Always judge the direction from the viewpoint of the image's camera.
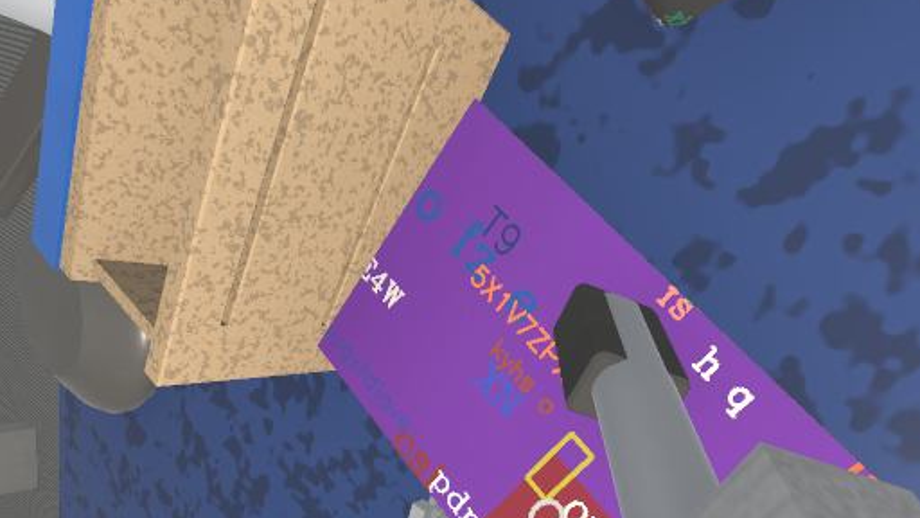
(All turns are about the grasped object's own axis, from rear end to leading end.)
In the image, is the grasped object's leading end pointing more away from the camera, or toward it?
away
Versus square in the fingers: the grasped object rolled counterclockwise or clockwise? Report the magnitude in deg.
clockwise, 15°
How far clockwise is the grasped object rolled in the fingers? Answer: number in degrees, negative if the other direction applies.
15
